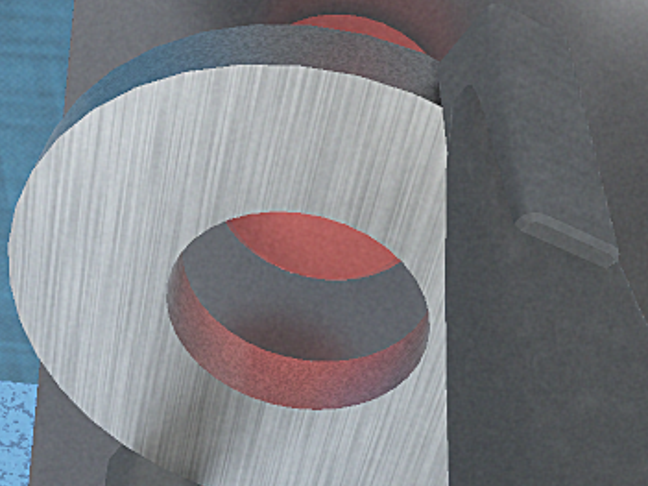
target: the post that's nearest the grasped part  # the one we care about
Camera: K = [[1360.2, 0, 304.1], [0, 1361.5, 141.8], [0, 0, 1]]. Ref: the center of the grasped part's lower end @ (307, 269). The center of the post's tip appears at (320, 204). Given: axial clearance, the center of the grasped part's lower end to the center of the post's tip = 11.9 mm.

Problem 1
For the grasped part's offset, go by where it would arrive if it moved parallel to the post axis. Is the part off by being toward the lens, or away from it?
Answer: Toward the lens, 1 mm.
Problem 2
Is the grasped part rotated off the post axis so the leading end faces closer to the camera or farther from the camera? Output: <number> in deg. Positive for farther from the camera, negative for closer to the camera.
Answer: 0
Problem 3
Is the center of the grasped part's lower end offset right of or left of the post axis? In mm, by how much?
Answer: 0 mm
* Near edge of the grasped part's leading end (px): (362, 32)
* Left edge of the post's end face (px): (225, 182)
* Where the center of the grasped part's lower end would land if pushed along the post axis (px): (323, 200)
